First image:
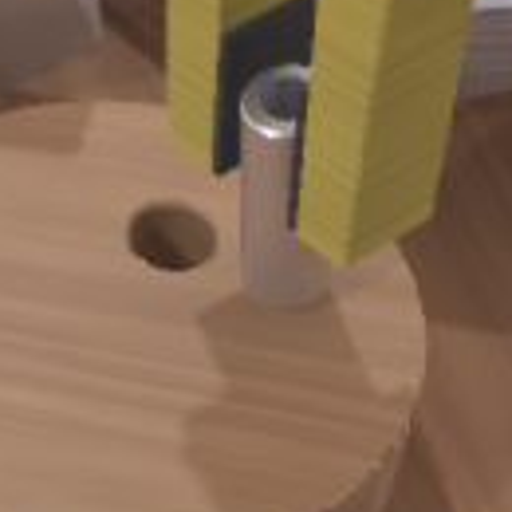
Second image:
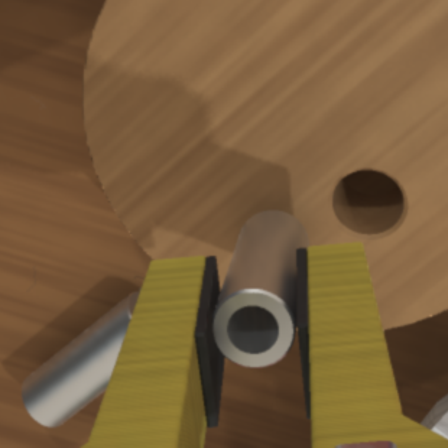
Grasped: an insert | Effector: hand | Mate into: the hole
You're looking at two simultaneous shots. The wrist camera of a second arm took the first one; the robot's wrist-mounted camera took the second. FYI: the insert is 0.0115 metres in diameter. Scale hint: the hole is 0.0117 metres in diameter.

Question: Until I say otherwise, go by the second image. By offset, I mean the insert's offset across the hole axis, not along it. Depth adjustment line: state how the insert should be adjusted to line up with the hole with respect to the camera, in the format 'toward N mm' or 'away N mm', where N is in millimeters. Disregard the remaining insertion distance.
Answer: toward 8.8 mm
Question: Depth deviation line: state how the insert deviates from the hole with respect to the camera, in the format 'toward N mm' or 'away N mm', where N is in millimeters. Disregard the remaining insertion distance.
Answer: away 8.8 mm
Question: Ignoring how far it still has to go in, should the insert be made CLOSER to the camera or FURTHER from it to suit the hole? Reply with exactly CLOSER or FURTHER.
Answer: CLOSER
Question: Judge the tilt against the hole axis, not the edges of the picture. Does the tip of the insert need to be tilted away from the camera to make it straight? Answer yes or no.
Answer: no
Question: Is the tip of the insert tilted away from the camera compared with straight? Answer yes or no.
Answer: yes
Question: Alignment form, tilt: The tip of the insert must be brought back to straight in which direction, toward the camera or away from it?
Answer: The tip must be brought back 8° toward the camera.
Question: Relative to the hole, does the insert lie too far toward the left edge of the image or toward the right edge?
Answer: It lies too far toward the left edge.
